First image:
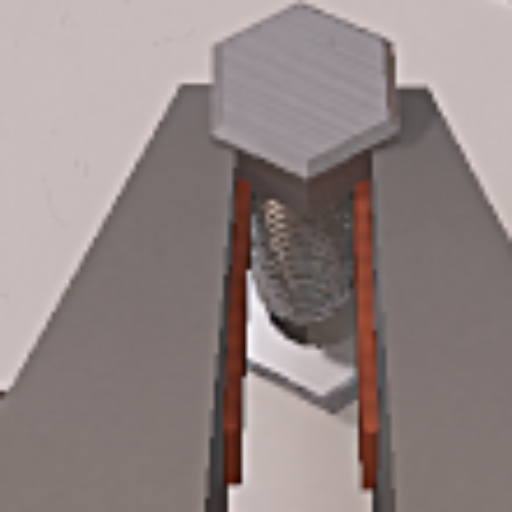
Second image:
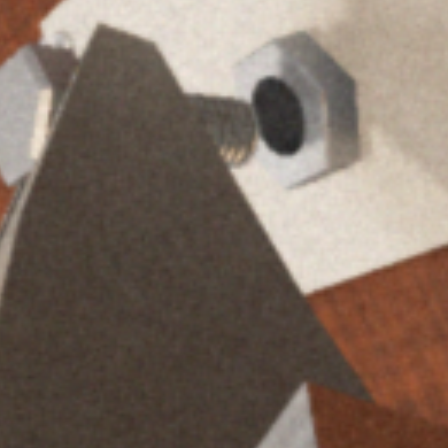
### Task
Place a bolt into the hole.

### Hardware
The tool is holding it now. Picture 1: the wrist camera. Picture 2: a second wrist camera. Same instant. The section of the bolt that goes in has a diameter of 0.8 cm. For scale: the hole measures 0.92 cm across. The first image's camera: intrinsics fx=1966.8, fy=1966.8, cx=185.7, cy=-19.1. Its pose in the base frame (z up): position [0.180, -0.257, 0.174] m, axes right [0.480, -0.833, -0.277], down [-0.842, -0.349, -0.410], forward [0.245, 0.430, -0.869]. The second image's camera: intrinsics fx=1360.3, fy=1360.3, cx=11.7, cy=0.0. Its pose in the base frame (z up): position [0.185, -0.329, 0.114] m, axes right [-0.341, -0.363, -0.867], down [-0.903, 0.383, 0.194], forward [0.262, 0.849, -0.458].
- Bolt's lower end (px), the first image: [302, 279]
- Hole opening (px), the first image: [319, 291]
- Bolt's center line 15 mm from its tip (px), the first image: [303, 180]
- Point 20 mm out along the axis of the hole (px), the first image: [258, 216]
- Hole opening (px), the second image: [277, 116]
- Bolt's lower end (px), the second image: [239, 133]
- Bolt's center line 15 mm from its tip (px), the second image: [121, 123]
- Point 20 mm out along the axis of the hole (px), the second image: [127, 161]
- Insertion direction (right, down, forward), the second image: [0.87, -0.19, 0.46]
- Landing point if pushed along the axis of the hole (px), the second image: [281, 120]
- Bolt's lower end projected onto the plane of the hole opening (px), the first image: [318, 300]

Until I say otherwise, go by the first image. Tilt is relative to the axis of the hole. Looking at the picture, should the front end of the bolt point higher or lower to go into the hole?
higher

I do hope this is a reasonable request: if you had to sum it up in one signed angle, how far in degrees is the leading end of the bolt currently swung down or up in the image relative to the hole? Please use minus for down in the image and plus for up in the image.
-12°

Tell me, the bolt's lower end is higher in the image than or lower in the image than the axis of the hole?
Lower

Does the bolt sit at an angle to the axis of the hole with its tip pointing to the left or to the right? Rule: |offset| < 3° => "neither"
Left

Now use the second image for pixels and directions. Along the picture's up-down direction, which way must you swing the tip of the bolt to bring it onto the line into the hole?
Upward
